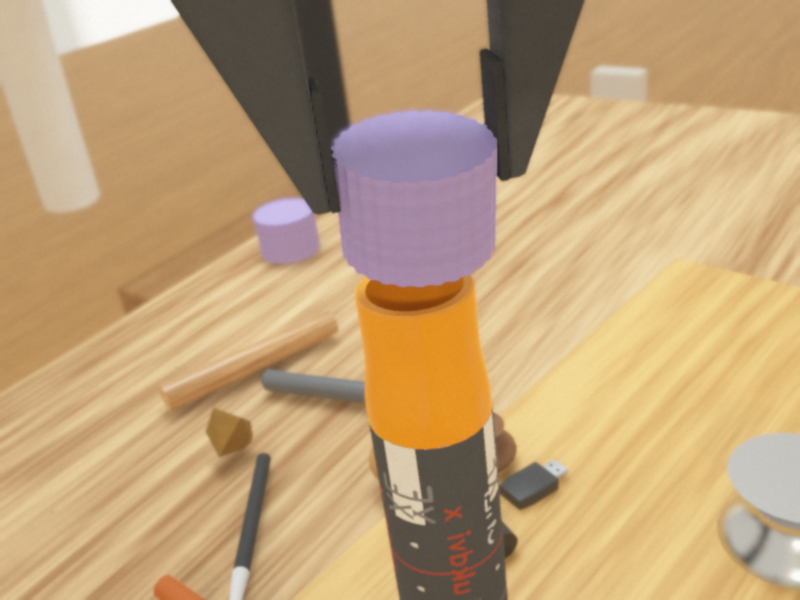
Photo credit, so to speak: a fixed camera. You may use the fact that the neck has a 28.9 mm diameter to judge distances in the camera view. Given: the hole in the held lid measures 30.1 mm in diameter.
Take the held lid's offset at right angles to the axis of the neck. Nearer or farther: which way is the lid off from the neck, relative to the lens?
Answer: Nearer
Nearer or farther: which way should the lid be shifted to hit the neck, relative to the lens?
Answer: Farther
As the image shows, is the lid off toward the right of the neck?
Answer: Yes
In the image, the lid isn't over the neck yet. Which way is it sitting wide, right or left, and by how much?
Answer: Right, 2.2 mm
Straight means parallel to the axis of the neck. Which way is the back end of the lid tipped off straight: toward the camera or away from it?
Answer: The back end is tipped toward the camera.
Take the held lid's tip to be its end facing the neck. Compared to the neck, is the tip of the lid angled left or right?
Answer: Left.
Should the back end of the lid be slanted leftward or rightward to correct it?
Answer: It should be slanted leftward.
